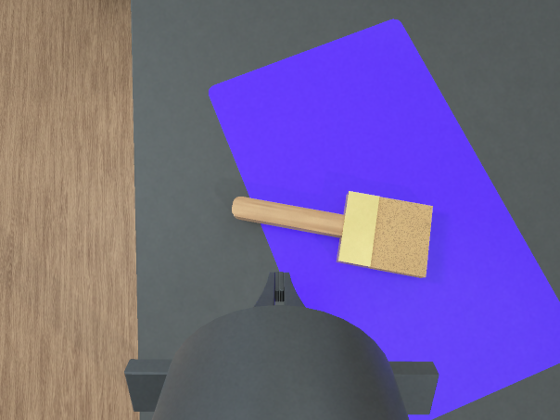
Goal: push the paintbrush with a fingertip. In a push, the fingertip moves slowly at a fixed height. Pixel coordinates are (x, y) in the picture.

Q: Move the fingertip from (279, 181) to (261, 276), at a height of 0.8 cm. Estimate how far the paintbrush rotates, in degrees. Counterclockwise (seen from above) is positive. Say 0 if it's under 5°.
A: 39
